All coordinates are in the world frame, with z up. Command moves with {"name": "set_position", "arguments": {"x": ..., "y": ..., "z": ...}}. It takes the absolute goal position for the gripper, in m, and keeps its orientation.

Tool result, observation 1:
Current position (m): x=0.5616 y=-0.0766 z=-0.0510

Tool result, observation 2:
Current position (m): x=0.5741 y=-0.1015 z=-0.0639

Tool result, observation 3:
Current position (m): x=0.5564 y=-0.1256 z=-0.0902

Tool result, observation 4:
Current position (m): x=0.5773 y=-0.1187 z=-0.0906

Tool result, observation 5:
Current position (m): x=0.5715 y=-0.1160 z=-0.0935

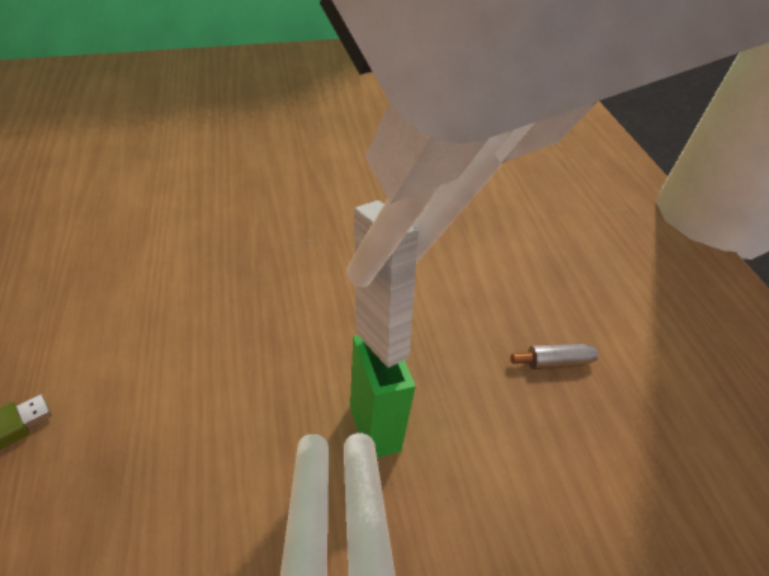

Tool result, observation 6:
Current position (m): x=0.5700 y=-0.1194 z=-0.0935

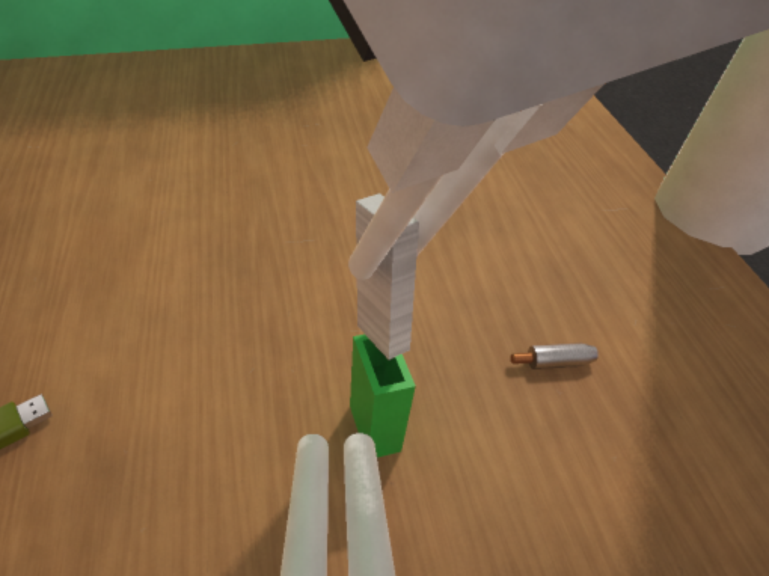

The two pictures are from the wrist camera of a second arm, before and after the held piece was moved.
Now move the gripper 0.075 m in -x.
{"name": "set_position", "arguments": {"x": 0.4950, "y": -0.1194, "z": -0.0935}}

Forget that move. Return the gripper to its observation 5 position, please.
{"name": "set_position", "arguments": {"x": 0.5715, "y": -0.1160, "z": -0.0935}}
